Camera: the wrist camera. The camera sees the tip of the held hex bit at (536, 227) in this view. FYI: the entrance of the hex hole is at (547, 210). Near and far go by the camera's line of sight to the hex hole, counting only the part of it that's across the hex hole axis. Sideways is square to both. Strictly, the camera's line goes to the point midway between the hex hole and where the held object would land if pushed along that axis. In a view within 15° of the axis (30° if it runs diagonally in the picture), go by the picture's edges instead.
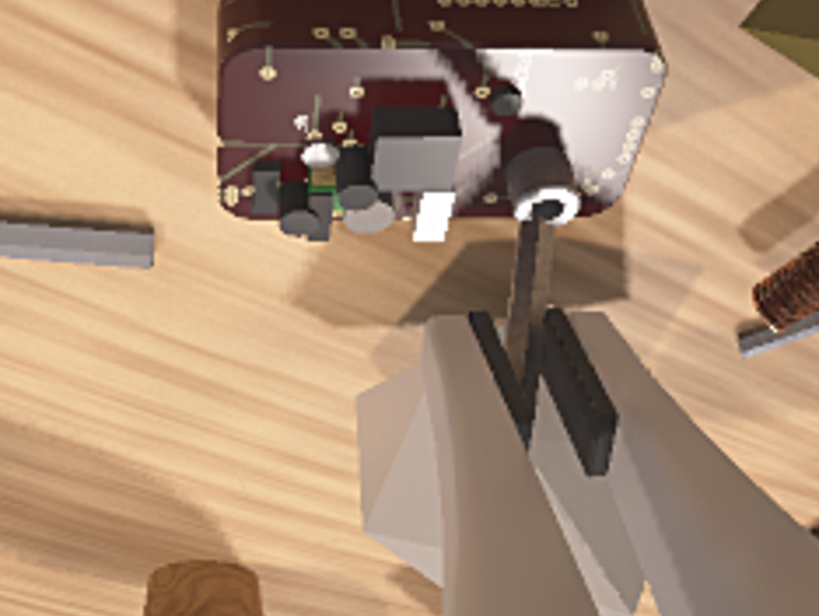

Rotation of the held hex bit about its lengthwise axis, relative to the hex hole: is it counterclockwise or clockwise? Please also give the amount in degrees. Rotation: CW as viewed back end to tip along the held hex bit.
Unclear from this view: probably between 10 degrees clockwise and 25 degrees counterclockwise. A closer look or another angle would help.

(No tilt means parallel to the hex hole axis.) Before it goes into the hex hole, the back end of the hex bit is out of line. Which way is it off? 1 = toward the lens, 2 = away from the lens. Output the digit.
1

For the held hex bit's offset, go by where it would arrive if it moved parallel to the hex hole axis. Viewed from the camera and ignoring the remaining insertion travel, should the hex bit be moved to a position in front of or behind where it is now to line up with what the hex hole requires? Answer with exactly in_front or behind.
behind

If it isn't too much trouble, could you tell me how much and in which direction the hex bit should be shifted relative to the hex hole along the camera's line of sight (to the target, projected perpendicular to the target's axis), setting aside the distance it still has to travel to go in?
1.2 mm away from the camera

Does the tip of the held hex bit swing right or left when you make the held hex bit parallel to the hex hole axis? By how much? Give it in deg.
Left, 14 degrees

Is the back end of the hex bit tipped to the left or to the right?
left

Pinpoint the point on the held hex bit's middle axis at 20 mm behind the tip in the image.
(522, 354)

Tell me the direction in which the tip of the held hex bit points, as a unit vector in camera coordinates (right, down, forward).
[0.26, -0.68, 0.68]

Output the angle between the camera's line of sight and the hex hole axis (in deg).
53 degrees

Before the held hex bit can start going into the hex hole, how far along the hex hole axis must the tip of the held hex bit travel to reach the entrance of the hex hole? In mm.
3.3 mm

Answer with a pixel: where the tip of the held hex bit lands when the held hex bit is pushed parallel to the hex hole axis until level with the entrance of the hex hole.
(532, 207)
